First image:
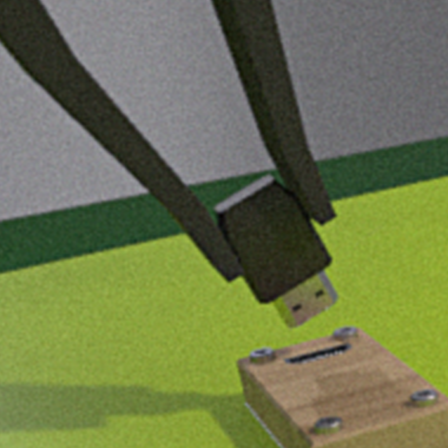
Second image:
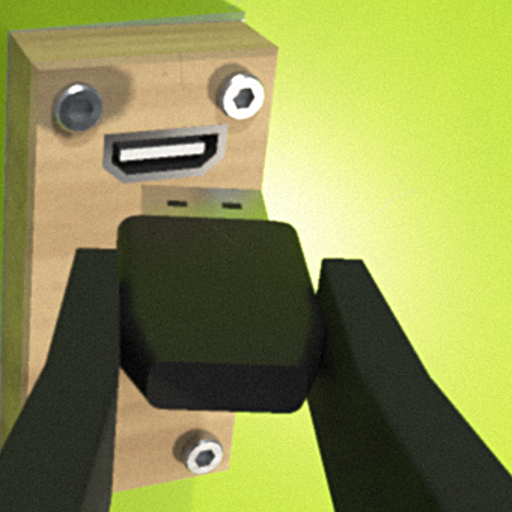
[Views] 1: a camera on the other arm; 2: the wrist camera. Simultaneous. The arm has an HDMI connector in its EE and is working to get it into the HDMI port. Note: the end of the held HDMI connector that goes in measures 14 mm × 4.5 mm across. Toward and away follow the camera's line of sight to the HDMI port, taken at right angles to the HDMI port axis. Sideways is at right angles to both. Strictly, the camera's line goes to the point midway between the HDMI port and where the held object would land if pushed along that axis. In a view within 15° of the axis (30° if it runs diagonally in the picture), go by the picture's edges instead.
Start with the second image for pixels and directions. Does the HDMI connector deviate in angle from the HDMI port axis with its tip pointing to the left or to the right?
Right
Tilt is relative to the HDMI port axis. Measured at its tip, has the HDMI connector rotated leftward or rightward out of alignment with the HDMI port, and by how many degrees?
Rightward, 16°
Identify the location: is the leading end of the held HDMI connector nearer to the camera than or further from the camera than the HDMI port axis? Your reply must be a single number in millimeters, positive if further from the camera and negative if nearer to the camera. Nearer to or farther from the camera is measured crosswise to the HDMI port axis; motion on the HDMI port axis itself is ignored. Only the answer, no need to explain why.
1
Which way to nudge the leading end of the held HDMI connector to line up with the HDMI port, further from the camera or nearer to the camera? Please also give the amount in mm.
1 mm nearer
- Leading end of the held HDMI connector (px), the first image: (313, 313)
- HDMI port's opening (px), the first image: (319, 354)
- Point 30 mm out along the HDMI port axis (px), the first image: (293, 231)
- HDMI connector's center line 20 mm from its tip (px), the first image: (271, 240)
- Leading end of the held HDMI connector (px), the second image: (200, 202)
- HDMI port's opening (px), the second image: (165, 154)
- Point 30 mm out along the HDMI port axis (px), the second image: (272, 279)
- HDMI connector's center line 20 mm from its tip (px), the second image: (214, 304)
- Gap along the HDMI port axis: 11 mm
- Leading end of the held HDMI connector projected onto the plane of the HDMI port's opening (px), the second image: (167, 164)
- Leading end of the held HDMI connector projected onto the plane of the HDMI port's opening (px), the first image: (322, 355)
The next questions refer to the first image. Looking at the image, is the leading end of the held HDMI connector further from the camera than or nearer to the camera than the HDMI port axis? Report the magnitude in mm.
1 mm nearer
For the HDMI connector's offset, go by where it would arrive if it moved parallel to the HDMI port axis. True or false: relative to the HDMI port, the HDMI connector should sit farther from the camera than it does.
True
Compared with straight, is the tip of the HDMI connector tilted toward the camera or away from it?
The tip is tilted 7° away from the camera.
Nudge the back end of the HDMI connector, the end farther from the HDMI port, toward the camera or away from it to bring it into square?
Away from it
